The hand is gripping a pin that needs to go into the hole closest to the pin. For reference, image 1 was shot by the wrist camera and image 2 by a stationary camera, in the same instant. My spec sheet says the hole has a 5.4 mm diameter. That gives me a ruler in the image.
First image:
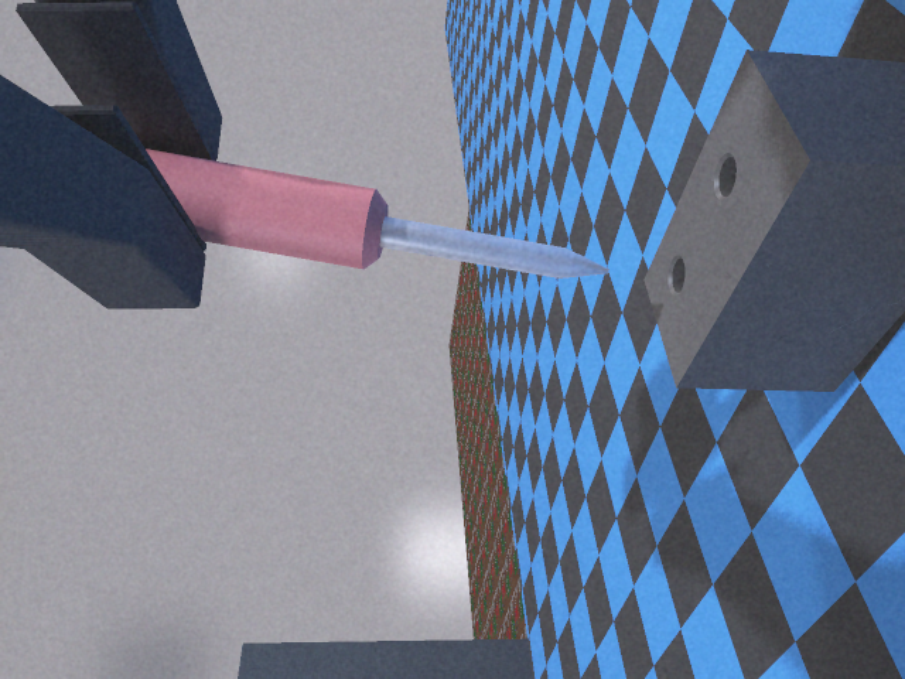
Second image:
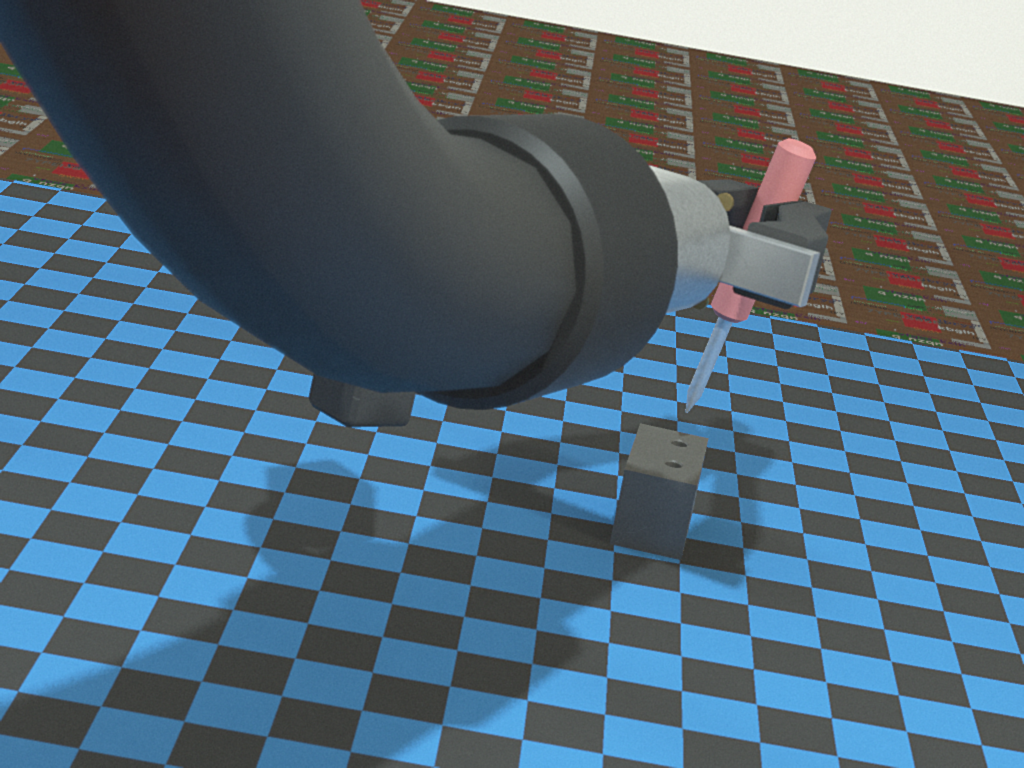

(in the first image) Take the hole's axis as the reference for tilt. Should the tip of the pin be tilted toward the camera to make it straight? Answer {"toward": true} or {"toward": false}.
{"toward": false}
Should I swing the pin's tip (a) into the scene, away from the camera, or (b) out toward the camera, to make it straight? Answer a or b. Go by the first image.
a
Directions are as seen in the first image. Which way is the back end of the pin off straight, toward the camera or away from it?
Away from the camera, by 7.3°.
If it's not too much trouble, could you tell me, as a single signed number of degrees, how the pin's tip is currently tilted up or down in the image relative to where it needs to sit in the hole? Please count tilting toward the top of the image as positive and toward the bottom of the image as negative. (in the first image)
-7.4°
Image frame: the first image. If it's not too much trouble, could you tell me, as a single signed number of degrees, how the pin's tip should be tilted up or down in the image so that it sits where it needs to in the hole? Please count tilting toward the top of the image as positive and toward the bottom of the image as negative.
+7.4°
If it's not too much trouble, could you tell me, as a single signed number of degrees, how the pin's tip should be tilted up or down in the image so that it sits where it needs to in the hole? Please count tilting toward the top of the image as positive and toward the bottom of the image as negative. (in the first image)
+7.4°
